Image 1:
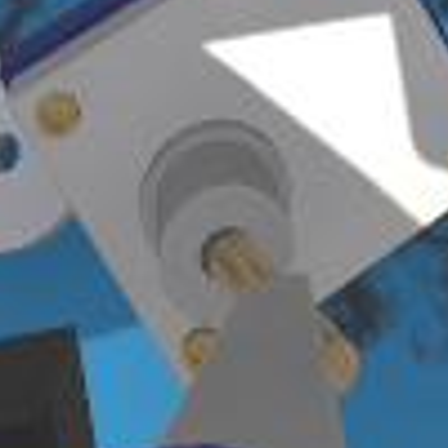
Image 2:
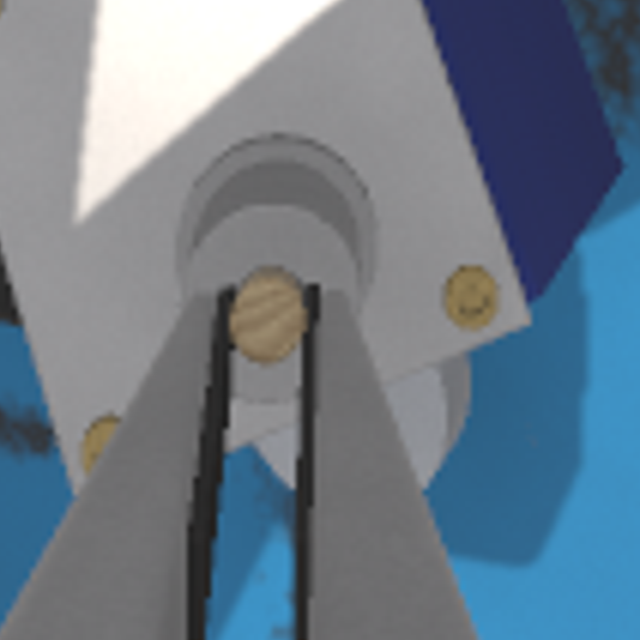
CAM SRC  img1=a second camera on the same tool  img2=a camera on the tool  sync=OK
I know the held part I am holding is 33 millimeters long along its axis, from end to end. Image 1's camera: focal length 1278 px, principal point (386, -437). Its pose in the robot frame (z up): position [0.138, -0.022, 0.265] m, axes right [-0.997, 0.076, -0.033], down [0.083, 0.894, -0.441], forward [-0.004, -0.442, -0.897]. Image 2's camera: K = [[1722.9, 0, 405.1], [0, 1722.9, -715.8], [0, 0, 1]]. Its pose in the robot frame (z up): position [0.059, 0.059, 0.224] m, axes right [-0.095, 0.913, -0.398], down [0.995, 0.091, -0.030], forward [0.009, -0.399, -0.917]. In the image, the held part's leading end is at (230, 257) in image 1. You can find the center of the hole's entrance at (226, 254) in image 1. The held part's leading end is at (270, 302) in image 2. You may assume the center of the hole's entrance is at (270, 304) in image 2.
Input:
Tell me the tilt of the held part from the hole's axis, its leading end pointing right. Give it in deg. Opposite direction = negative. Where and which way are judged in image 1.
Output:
-16
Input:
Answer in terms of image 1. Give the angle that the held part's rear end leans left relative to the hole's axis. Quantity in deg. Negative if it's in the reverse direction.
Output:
-16
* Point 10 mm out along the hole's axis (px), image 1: (233, 290)
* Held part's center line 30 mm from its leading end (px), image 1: (325, 360)
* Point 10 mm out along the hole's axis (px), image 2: (266, 342)
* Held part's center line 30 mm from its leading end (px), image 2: (267, 319)
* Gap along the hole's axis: 1 mm
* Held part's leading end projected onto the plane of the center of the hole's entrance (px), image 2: (270, 299)
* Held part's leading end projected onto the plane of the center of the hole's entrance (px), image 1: (229, 253)
